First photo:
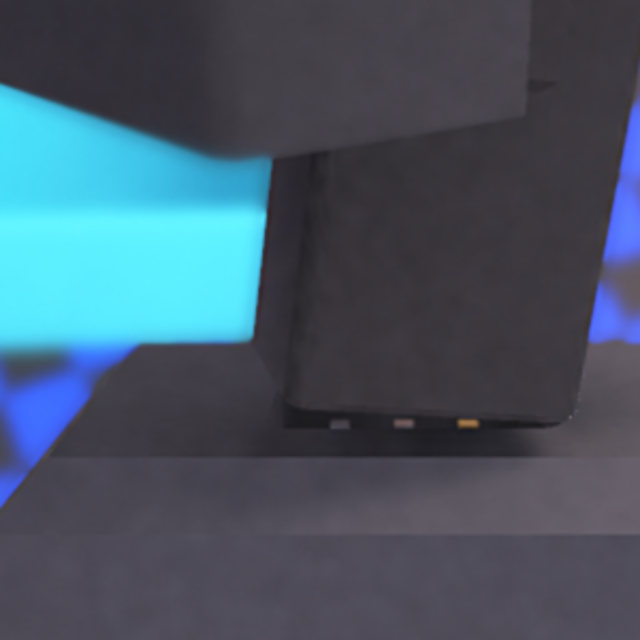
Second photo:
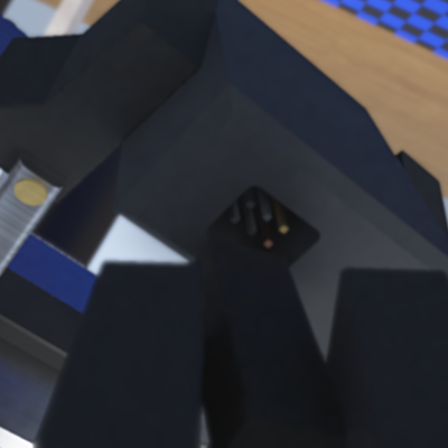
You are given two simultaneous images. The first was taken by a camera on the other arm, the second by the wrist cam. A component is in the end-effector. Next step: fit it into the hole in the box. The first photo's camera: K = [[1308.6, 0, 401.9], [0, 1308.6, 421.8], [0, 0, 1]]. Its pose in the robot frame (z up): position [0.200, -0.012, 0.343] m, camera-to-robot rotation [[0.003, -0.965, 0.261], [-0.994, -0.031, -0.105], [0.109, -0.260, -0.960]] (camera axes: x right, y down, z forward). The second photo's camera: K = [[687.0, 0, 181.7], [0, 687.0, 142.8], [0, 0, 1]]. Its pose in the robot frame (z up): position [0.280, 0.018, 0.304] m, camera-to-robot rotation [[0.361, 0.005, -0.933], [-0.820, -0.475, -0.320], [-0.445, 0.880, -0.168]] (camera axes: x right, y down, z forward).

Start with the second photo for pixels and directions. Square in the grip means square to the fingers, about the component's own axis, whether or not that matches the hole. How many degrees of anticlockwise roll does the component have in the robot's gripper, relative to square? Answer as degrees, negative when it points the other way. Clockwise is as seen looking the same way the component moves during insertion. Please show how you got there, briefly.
Across its tip, its midline runs from [192, 260] to [271, 281]
Square in the fingers, that would run from [188, 275] to [277, 267]
So it's rolled about 25° clockwise
Answer: -25

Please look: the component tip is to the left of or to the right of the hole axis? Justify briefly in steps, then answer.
Tip at [233, 271], hole at [263, 234]
Gap along the axis ≈ 1.8 mm
Pushed straight in, it lands at [231, 261]
Its miss has a component of 35.9 px to the left
Scale that way ≈ 9.15 px/mm
Offset = 35.9 / 9.15 = 3.9 mm
Answer: Left

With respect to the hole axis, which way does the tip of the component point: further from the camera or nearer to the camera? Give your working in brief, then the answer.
Tip at [233, 271]
20 mm back along its center line: [278, 433]
If it were straight, that would be at [252, 421]
The difference has a component of 17.2 px further from the camera
At about 8.5 px/mm, that's 17.2 / 8.5 = 2.0 mm
Its back end leans asin(2.0 / 20) = 6° that way, so its tip points nearer to the camera
Answer: Nearer

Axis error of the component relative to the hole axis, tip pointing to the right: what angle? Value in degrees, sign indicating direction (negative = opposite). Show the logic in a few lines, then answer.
Tip at [233, 271]
20 mm back along its center line: [278, 433]
If it were straight, that would be at [252, 421]
The difference has a component of 23.6 px to the right
At about 12.08 px/mm, that's 23.6 / 12.08 = 2.0 mm
Its back end leans asin(2.0 / 20) = 6° that way, so its tip points to the left
Answer: -6

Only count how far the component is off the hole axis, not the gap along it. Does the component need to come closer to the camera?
Yes.

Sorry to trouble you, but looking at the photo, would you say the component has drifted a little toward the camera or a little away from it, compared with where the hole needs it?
away

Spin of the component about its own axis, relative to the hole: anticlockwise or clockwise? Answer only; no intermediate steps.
Anticlockwise

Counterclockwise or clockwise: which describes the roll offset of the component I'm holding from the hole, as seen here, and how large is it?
Counterclockwise, 15°.

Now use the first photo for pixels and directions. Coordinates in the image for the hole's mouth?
[414, 395]

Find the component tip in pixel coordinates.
[406, 383]

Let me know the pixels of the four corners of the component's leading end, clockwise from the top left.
[246, 344], [504, 362], [581, 427], [284, 410]

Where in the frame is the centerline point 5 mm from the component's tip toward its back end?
[428, 237]

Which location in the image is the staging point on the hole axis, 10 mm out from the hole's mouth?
[414, 124]

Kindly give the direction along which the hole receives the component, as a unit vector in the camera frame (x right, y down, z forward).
[0.00, 0.95, 0.31]

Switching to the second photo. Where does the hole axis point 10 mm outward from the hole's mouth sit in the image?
[276, 293]

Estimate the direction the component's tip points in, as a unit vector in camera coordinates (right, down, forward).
[-0.13, -0.52, 0.85]

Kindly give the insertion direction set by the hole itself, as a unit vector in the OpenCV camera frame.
[-0.01, -0.45, 0.89]

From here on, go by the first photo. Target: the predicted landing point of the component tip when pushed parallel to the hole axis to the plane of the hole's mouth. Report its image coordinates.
[406, 435]

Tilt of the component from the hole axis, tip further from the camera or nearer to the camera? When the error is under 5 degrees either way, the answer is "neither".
neither
